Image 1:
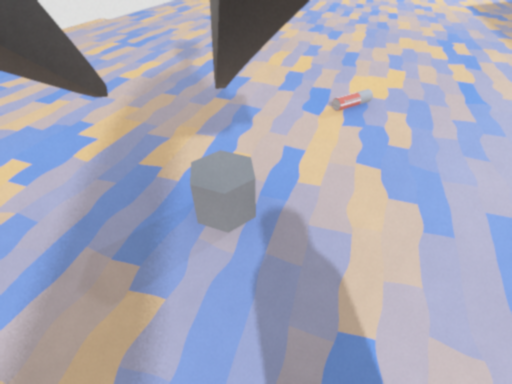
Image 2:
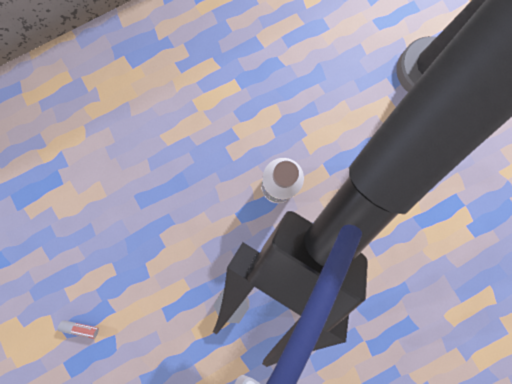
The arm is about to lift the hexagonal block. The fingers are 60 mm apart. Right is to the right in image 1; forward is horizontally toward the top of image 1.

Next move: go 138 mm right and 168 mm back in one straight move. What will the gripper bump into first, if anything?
The bottle
